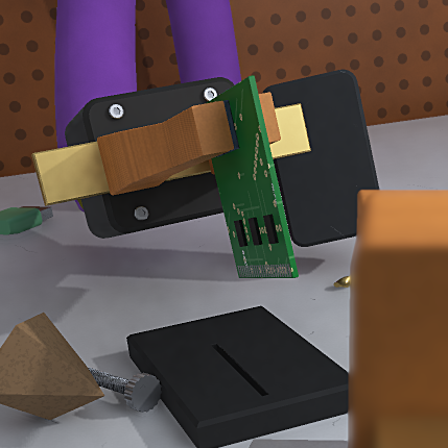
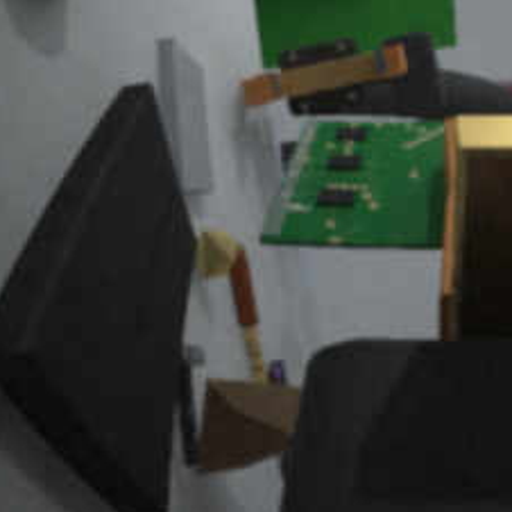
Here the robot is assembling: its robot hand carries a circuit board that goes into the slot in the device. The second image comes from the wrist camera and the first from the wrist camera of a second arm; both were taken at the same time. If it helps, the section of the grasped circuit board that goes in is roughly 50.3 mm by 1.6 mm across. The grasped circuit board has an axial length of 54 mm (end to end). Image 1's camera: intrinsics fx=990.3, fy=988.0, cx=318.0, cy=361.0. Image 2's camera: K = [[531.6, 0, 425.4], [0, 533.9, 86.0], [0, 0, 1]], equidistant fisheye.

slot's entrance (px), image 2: [157, 253]

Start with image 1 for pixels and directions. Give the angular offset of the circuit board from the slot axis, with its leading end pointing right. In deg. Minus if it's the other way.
6

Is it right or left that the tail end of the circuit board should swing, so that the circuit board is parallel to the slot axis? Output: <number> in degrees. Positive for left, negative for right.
-6

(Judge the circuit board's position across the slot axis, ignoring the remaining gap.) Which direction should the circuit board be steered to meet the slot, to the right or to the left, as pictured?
It should be steered to the left.
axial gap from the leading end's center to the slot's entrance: 32.0 mm
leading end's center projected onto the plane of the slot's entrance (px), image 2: [159, 188]
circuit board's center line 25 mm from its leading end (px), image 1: [247, 193]
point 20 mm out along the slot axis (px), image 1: [230, 308]
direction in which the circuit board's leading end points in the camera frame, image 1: [0.21, 0.96, 0.17]
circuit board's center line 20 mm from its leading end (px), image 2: [368, 174]

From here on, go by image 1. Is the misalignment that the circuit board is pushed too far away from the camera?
No

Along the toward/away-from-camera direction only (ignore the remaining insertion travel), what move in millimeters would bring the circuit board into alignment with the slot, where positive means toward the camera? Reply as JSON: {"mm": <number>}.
{"mm": -12.2}
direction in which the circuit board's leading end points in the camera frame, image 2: [-1.00, 0.00, 0.00]
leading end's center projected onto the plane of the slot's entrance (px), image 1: [278, 377]
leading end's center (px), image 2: [285, 173]
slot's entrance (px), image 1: [237, 367]
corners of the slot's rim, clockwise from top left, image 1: [211, 344], [216, 343], [268, 394], [262, 395]
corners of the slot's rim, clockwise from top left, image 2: [173, 189], [174, 195], [139, 339], [136, 332]

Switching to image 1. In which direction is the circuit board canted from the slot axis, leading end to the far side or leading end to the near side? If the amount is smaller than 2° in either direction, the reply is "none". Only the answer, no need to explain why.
near side

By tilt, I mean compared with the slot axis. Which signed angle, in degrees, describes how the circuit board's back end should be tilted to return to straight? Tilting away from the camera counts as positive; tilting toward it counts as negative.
-13°
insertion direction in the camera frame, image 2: [-0.97, 0.13, -0.21]
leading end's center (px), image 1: [266, 277]
